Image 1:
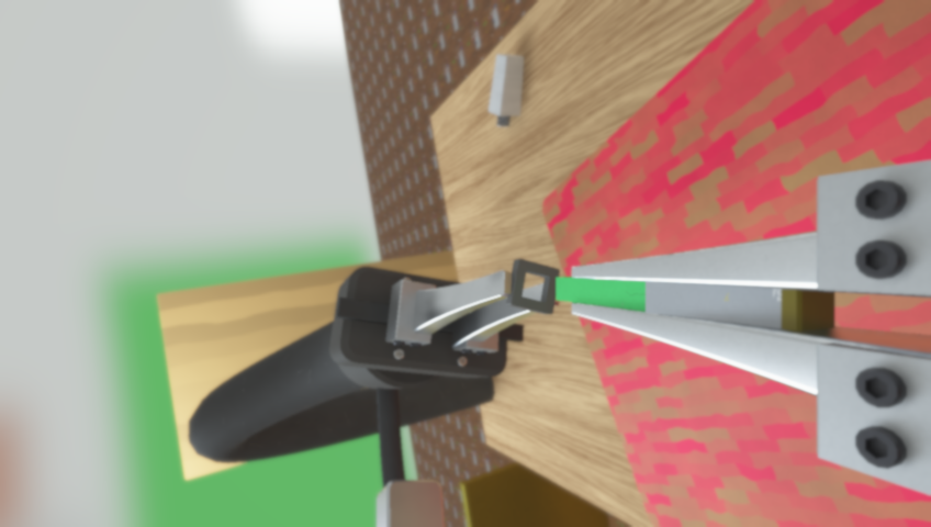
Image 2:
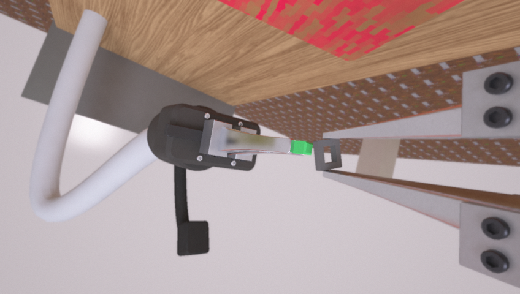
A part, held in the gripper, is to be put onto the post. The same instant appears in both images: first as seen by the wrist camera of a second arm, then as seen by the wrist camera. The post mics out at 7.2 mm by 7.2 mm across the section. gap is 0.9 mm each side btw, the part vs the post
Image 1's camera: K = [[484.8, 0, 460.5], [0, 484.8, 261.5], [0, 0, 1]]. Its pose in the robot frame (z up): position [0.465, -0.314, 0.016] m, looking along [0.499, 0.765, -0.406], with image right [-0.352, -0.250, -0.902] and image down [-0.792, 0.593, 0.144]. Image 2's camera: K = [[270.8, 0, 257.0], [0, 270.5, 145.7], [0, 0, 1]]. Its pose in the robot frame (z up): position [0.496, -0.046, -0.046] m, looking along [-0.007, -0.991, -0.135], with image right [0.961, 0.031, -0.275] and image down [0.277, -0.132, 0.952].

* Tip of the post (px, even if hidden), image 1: [563, 288]
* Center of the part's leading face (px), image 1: [536, 286]
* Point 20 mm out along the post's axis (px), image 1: [529, 285]
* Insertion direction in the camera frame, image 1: [0.41, 0.00, -0.91]
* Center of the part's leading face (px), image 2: [324, 154]
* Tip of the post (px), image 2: [309, 148]
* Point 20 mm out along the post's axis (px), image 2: [338, 151]
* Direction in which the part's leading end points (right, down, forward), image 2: [-0.52, 0.06, 0.85]
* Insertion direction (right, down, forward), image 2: [-0.60, -0.06, 0.80]
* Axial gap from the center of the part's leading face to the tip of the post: 11.6 mm
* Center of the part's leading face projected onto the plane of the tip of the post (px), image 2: [308, 152]
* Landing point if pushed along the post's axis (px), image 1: [556, 288]
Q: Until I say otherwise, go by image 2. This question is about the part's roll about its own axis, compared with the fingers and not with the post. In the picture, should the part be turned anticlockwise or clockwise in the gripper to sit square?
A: clockwise
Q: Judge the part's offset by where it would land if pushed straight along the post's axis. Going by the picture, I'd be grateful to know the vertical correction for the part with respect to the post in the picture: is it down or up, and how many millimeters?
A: Up, 2.5 mm
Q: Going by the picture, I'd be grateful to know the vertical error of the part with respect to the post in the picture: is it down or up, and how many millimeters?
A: Down, 2.5 mm
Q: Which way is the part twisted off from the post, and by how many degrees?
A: Counterclockwise, 14.4°
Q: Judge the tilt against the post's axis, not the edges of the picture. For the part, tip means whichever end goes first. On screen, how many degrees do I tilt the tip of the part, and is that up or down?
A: 6.2°, up
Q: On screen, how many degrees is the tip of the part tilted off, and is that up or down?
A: 6.2°, down
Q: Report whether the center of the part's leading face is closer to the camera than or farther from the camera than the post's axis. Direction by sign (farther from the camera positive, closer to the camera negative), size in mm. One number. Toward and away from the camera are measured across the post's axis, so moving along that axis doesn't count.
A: -0.2
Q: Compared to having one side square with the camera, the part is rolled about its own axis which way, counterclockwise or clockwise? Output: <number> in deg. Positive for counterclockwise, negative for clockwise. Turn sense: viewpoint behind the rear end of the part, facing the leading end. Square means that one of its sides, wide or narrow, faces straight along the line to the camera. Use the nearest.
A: 4.4
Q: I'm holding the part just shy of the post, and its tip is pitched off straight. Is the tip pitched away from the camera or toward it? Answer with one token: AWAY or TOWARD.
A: AWAY
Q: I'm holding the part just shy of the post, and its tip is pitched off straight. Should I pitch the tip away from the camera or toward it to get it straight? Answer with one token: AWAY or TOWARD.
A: TOWARD
